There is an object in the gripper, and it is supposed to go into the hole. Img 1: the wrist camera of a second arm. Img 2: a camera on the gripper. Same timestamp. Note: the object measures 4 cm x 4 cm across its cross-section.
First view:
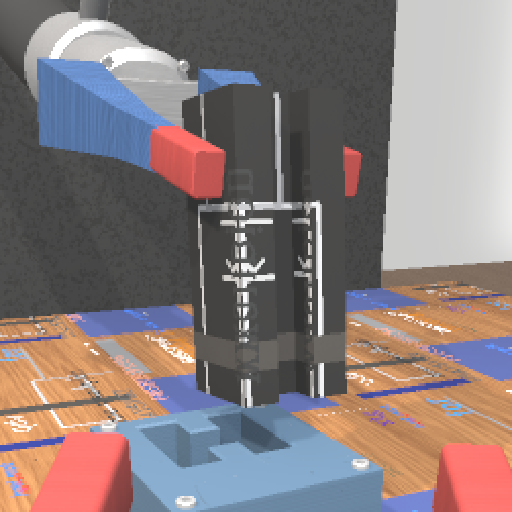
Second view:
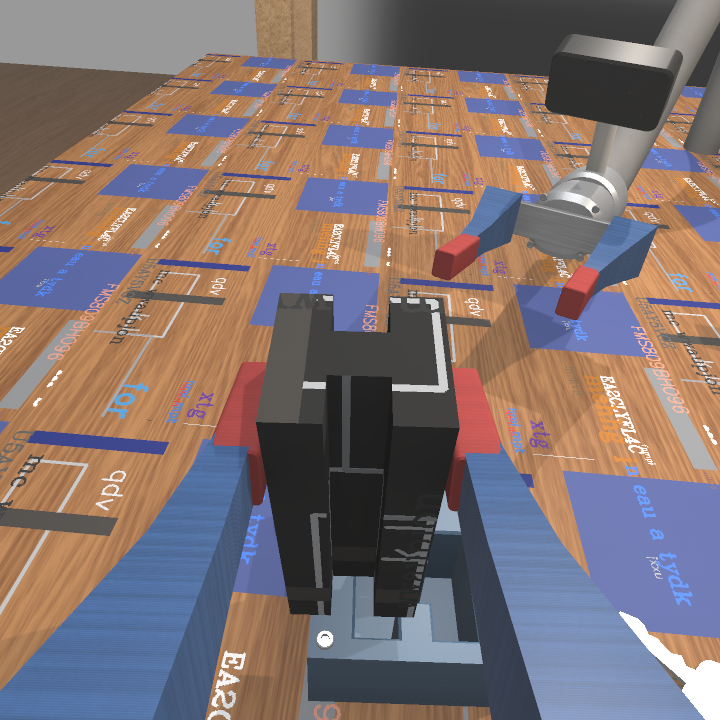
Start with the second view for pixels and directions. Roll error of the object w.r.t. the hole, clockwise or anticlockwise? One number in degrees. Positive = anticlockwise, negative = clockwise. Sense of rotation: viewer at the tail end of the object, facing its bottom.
0

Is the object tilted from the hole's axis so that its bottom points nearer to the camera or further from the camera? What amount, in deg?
7° further

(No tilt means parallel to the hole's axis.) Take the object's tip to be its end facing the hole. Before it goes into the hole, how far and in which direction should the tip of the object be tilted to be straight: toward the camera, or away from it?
7° toward the camera

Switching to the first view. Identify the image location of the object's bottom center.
(269, 391)

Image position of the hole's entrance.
(214, 435)

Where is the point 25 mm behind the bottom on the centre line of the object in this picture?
(267, 322)

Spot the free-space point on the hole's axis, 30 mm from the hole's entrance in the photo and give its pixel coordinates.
(212, 354)

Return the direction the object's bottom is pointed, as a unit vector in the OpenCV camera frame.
[0.03, 0.97, 0.25]

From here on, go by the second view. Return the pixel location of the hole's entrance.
(413, 580)

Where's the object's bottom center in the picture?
(353, 556)

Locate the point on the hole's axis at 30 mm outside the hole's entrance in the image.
(423, 531)

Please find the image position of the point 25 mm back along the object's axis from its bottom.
(354, 521)

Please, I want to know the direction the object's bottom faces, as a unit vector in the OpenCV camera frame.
[-0.02, 0.69, 0.72]

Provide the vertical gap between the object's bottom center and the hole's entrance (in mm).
13.5

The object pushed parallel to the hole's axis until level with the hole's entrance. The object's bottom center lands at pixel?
(352, 577)

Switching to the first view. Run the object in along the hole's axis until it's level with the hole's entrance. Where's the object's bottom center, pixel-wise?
(269, 426)
